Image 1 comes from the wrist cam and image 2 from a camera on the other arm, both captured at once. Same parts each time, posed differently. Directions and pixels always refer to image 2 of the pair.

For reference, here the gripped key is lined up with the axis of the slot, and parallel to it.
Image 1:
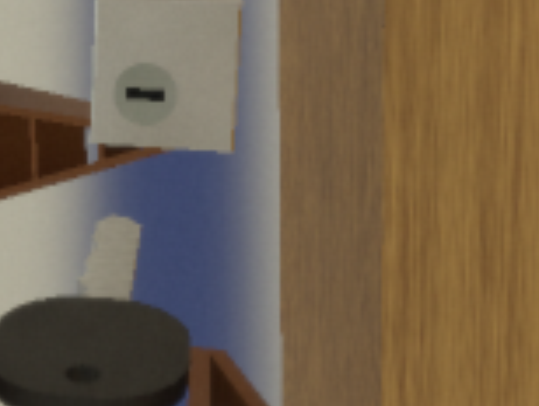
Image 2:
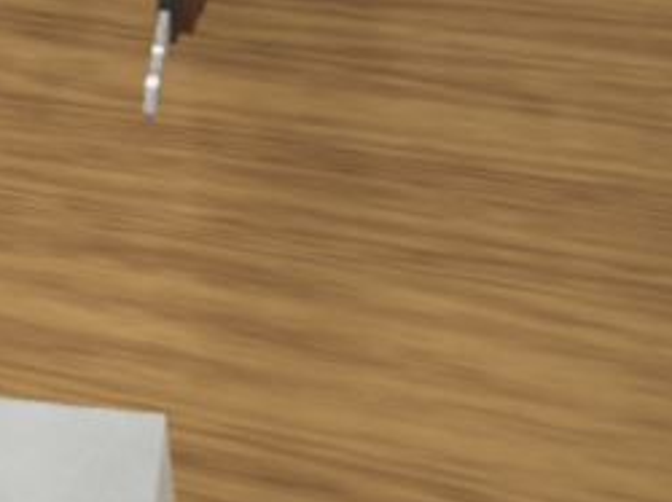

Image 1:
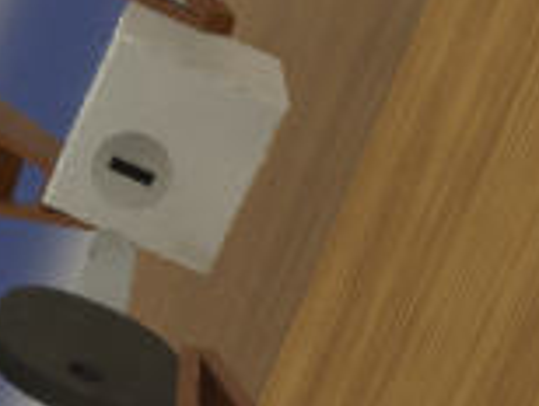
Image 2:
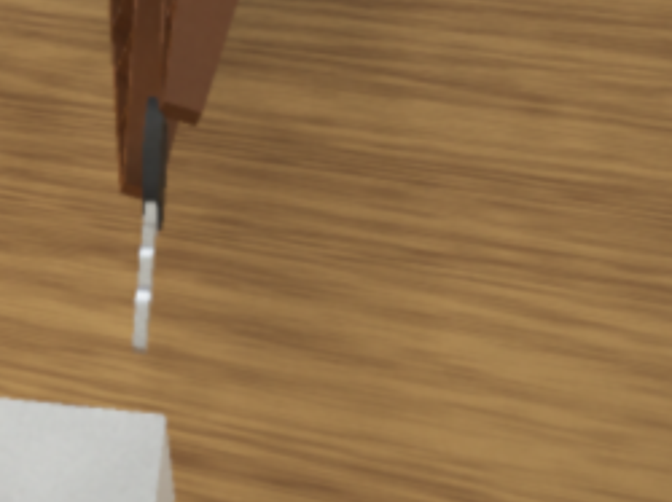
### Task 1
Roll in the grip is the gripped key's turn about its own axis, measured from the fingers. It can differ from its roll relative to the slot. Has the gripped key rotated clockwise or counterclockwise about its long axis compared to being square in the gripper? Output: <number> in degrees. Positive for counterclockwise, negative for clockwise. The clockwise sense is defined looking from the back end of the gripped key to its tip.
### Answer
-20

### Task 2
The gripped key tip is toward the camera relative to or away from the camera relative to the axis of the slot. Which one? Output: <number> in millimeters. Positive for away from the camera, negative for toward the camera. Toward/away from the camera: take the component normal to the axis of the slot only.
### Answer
-0.5

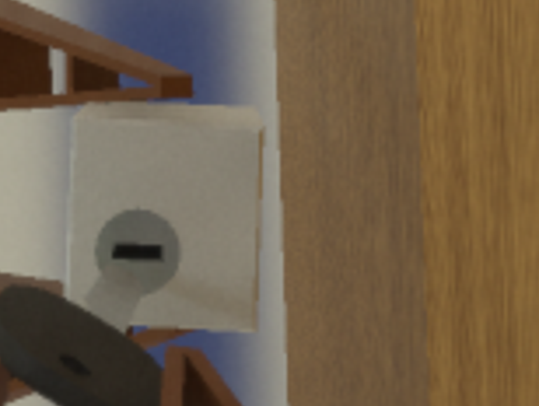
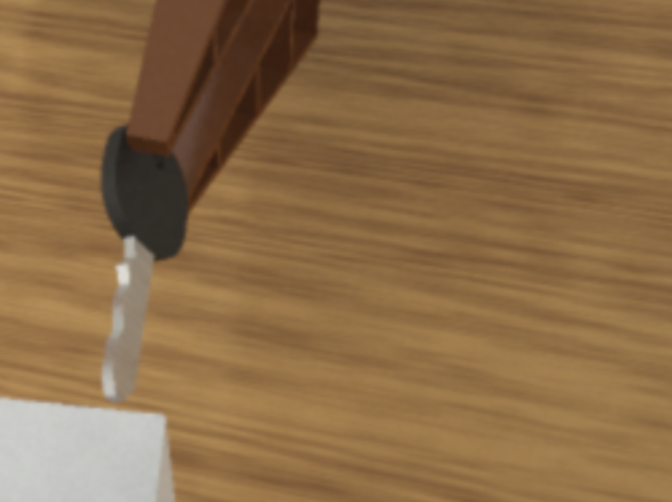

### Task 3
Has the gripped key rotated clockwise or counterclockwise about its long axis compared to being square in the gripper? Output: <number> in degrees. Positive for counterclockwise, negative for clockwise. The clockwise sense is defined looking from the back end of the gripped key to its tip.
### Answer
-27

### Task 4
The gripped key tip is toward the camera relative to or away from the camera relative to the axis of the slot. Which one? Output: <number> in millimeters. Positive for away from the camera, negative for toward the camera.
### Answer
-2.1
